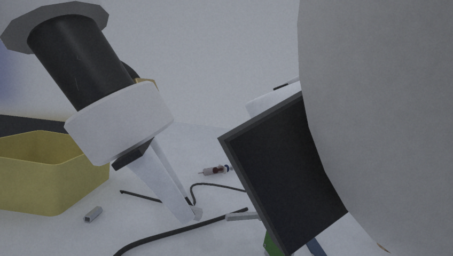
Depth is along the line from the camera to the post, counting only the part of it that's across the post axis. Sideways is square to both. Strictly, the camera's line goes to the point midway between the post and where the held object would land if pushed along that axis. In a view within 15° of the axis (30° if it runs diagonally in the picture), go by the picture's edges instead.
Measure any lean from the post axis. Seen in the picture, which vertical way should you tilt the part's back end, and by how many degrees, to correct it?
Down, 17°
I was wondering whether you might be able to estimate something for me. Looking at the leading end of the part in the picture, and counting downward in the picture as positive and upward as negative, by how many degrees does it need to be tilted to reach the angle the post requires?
-17°
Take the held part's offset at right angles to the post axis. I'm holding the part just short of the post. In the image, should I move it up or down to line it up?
down
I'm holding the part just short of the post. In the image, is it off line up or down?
up
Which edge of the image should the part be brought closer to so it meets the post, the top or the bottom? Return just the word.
bottom
